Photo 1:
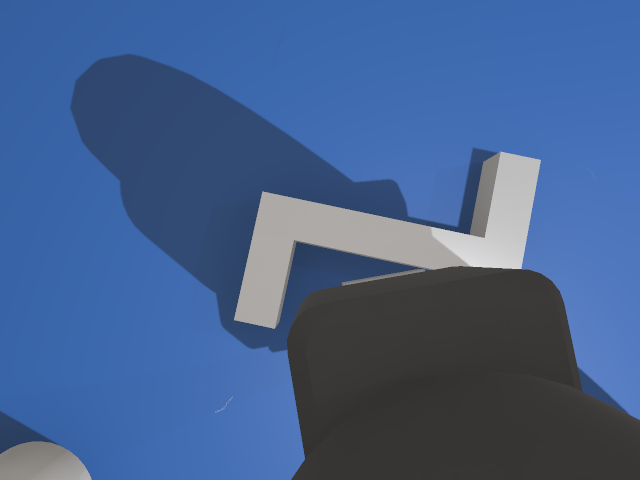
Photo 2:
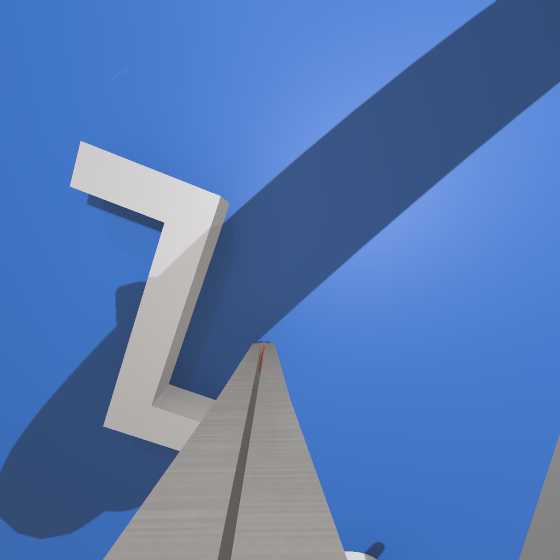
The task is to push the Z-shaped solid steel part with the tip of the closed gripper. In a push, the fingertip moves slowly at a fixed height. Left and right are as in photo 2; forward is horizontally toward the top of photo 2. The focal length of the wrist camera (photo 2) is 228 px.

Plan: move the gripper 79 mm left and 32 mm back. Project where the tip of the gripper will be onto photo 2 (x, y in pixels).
(140, 397)

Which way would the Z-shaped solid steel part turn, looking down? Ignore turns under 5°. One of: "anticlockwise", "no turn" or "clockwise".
clockwise
